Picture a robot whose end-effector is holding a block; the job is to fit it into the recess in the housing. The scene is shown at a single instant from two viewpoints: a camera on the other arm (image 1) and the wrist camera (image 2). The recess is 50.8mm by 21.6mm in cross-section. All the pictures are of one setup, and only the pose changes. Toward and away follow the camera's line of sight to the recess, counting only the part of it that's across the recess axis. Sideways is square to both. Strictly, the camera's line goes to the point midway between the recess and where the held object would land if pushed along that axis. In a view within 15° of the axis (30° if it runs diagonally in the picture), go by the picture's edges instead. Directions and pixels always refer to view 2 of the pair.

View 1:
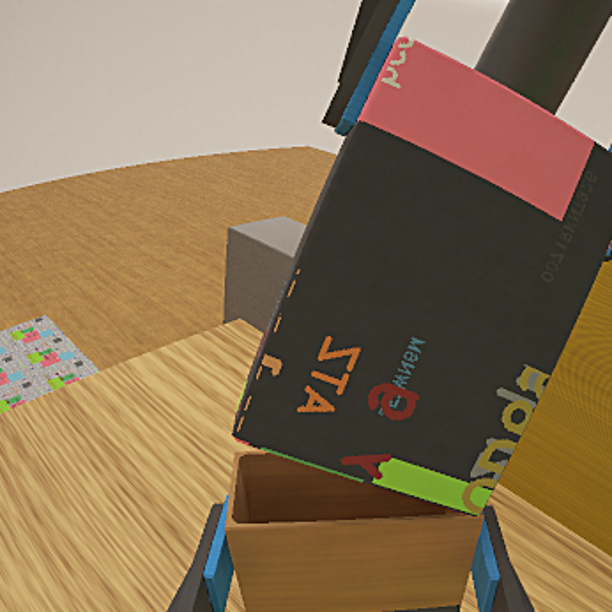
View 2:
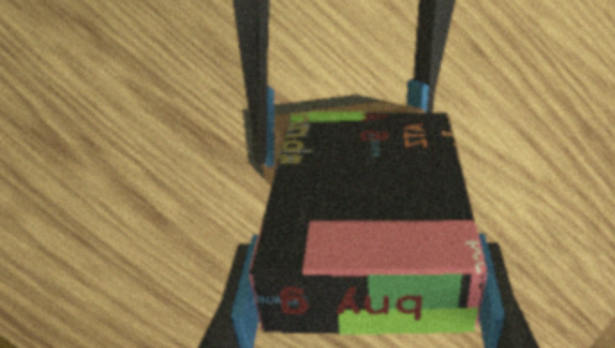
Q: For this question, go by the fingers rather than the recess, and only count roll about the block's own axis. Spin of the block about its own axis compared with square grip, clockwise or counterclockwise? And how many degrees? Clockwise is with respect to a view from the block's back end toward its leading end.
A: 0 degrees
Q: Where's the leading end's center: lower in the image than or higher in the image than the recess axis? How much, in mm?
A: Higher, 6.1 mm
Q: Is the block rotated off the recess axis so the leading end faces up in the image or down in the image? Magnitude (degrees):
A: Up, 28 degrees
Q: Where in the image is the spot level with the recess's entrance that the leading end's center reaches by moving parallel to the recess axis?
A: (355, 133)
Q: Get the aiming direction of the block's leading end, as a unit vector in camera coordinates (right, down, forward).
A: [-0.02, -0.53, 0.85]

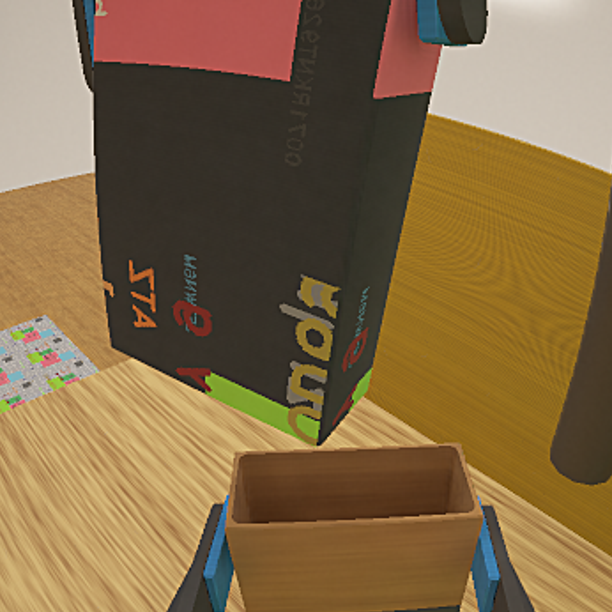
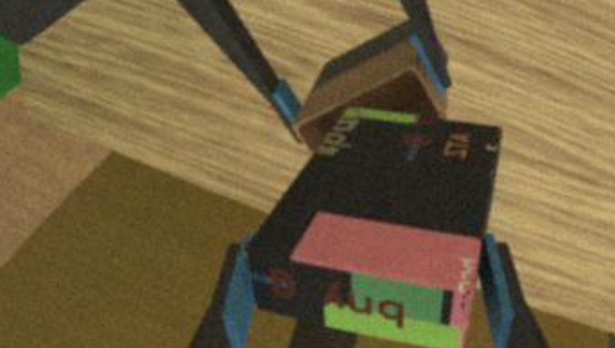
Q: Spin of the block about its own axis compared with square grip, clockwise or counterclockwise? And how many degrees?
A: 0 degrees
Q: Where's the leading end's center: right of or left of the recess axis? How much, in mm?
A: Right, 19.9 mm
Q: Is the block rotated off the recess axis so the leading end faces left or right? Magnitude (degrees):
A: Right, 9 degrees
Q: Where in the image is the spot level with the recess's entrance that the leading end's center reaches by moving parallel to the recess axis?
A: (426, 105)
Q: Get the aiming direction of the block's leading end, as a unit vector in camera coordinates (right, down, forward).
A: [0.26, -0.51, 0.82]

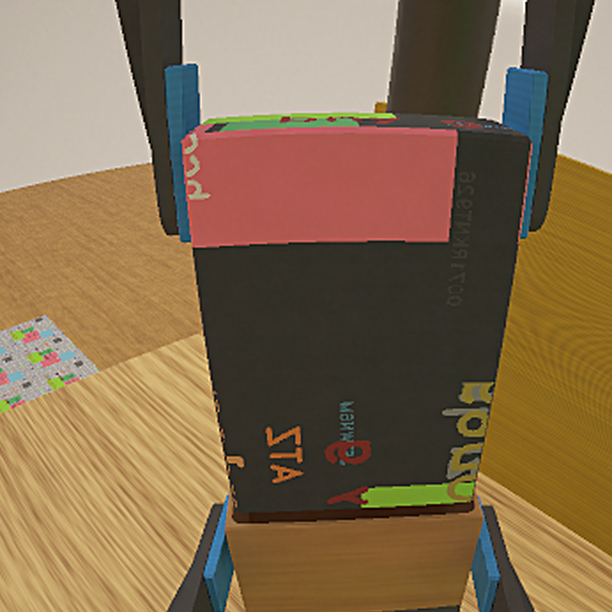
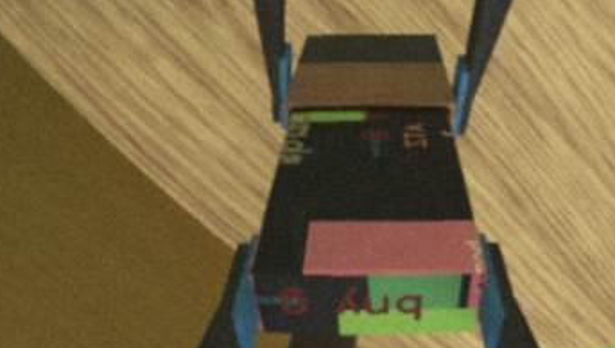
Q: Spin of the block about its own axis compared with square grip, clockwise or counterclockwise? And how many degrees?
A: 0 degrees
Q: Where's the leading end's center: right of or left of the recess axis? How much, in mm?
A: 0.0 mm
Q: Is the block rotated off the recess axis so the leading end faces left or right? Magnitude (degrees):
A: 0 degrees
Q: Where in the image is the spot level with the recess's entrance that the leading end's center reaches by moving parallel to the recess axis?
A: (370, 136)
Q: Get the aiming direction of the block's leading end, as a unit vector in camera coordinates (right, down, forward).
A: [-0.02, -0.53, 0.85]
